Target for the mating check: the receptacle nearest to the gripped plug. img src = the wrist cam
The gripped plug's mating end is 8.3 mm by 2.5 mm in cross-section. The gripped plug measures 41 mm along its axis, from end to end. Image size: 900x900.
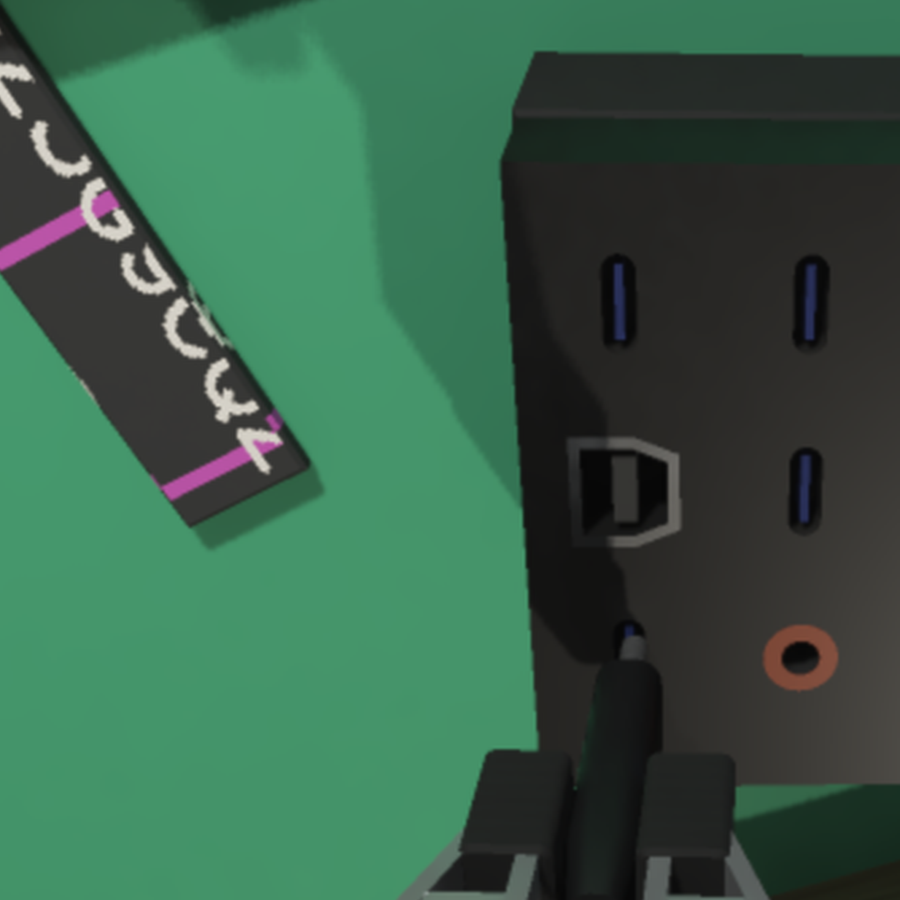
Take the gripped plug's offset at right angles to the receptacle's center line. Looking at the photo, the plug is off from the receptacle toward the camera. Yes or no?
No
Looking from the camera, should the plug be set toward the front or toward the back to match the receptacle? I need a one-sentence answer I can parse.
It should be set toward the front.
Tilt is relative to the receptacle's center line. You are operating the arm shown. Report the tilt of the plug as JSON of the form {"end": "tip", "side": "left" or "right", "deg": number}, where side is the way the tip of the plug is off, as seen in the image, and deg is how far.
{"end": "tip", "side": "right", "deg": 3}
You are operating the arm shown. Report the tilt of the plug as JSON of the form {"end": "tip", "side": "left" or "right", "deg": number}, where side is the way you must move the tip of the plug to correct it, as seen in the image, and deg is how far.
{"end": "tip", "side": "left", "deg": 3}
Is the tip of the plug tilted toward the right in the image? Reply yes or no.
yes
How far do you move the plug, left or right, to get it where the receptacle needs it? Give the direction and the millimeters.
1 mm left
